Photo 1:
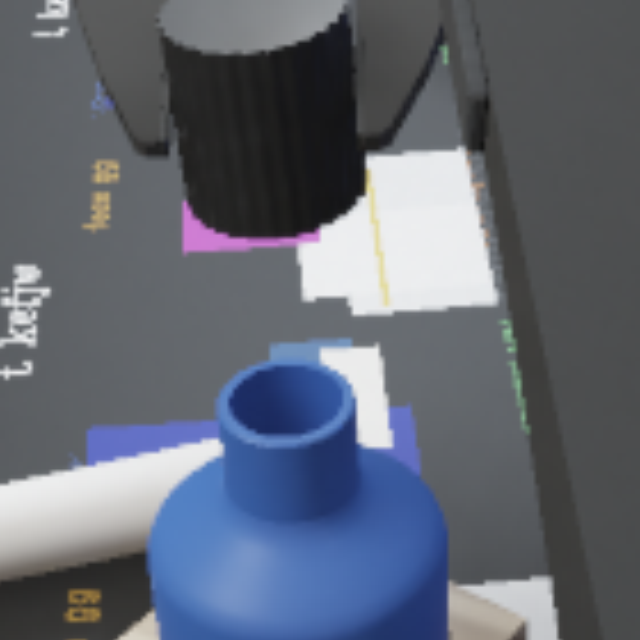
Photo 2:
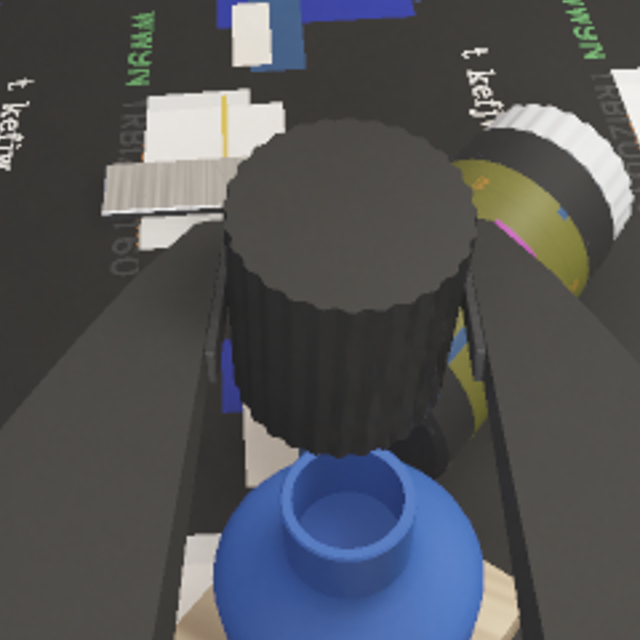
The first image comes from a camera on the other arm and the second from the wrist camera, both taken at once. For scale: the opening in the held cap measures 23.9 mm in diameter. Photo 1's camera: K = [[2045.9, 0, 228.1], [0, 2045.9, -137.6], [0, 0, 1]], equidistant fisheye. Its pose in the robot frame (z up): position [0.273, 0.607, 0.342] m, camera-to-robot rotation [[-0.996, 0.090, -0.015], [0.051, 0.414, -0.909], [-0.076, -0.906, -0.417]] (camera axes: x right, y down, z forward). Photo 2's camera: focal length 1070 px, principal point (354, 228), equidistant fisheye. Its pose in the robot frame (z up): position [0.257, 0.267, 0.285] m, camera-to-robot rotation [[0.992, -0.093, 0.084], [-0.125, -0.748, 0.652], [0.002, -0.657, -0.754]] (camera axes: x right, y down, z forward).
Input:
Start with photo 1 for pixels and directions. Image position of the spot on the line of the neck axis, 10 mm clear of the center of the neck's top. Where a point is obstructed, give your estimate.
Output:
(282, 353)
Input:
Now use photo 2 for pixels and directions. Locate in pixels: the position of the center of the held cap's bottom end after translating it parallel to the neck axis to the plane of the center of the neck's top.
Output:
(341, 503)
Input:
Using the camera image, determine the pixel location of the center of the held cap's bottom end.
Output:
(338, 364)
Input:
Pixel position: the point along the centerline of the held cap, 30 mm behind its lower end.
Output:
(350, 218)
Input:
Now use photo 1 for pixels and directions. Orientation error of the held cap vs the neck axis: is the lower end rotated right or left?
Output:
Right
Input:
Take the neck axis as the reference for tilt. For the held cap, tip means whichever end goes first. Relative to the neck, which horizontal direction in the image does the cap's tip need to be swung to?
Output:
Left
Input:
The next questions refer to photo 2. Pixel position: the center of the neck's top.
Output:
(348, 497)
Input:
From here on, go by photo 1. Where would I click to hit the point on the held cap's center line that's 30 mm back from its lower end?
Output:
(253, 17)
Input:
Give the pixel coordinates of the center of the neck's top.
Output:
(286, 400)
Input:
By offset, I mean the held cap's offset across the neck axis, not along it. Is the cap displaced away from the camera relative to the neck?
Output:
Yes
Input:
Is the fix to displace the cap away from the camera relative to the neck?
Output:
No
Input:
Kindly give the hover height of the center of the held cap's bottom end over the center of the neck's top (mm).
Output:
41 mm
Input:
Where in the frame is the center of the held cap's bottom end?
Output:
(277, 189)
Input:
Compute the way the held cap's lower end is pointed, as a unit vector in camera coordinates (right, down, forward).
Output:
[0.13, 0.91, 0.39]
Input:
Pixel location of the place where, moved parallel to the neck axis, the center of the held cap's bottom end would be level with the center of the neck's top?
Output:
(293, 396)
